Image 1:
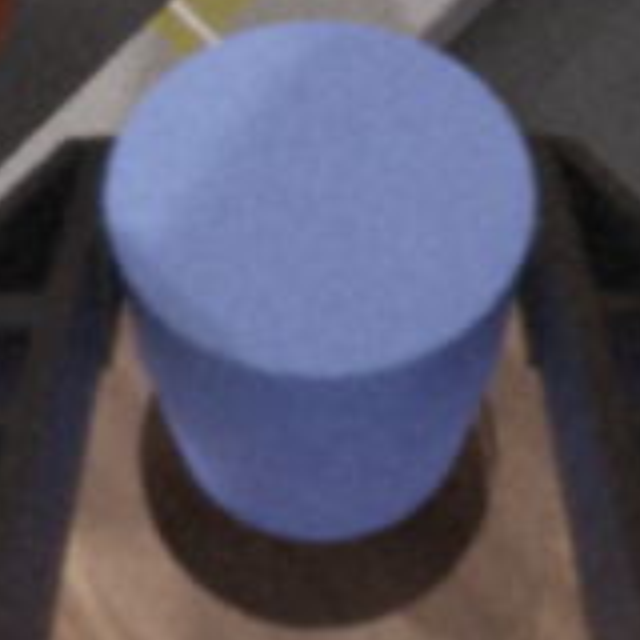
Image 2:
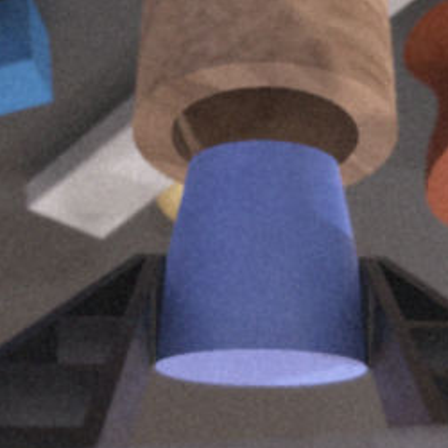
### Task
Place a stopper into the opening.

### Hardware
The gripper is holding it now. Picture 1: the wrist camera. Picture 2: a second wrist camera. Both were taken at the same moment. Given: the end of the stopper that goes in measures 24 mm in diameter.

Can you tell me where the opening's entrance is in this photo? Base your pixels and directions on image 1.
(318, 448)
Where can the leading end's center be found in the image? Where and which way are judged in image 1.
(319, 405)
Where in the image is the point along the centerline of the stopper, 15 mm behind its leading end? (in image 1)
(319, 285)
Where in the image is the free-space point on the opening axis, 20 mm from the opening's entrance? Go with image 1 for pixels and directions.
(317, 335)
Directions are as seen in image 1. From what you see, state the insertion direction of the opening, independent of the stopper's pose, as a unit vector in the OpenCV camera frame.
[0.00, 0.56, 0.83]
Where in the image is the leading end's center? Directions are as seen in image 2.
(263, 168)
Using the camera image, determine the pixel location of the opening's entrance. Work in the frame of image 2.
(264, 138)
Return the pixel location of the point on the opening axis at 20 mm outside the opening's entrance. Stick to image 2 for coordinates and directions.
(263, 280)
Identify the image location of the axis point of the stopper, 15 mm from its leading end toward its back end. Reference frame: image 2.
(262, 281)
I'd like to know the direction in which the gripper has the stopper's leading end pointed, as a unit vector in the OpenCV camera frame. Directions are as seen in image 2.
[0.01, -0.91, 0.42]
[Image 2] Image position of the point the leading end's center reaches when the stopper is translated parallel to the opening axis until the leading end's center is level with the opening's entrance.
(263, 145)
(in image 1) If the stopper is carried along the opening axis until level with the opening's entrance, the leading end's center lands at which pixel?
(320, 424)
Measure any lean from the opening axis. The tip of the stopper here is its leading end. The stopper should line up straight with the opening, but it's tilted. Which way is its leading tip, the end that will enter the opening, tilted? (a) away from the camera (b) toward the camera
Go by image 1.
b
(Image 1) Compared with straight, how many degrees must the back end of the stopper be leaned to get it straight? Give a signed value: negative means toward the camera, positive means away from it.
-9°
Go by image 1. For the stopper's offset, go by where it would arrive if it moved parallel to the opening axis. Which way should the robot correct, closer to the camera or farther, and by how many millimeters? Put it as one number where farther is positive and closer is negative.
-1.7 mm
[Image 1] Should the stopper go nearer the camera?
Yes
